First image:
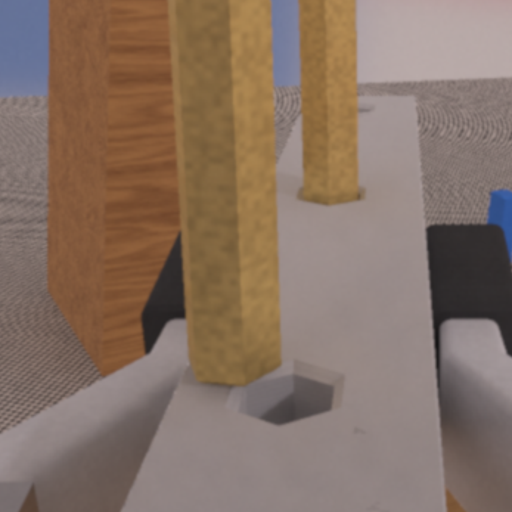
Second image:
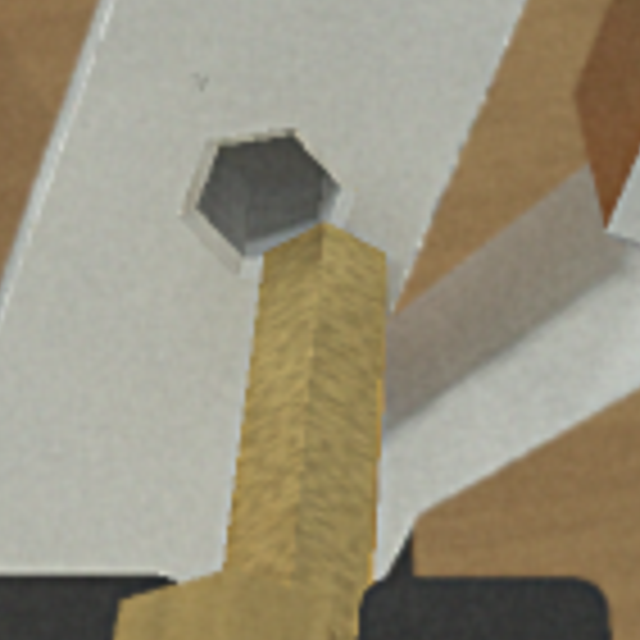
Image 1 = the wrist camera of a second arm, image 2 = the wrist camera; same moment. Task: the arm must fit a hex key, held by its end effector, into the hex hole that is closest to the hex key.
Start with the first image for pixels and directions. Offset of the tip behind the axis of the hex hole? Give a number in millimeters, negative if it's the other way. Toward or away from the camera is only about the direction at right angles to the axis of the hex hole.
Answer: +4
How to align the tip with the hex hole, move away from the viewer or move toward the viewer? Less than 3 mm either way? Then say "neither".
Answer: Toward
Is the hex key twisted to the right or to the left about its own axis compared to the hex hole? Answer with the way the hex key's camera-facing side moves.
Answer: Right
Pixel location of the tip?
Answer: [234, 366]
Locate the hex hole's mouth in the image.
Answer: [286, 390]
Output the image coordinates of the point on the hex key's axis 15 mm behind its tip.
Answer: [227, 187]
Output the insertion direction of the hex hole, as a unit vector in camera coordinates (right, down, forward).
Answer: [0.00, 0.97, 0.25]
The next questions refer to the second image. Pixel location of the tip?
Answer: [326, 280]
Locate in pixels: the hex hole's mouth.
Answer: [267, 204]
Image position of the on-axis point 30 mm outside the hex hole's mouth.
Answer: [229, 514]
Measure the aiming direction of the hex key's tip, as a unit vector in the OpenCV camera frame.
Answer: [0.01, -0.49, 0.87]
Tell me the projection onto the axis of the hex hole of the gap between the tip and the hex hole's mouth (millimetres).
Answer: 0
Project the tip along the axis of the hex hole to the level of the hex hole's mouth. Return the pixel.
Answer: [326, 276]
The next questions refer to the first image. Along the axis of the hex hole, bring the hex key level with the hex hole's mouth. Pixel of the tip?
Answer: [235, 371]
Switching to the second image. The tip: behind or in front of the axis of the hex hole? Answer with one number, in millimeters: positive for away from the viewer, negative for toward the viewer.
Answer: +4
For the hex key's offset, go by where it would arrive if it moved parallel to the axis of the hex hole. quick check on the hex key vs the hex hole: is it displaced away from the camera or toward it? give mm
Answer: away from the camera, 4 mm
